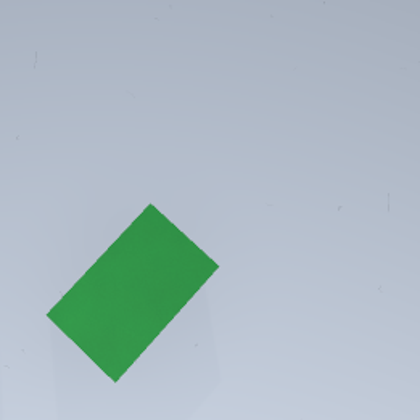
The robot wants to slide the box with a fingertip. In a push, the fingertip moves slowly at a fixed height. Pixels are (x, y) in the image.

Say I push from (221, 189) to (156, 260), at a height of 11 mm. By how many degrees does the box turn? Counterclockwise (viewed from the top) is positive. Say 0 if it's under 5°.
0
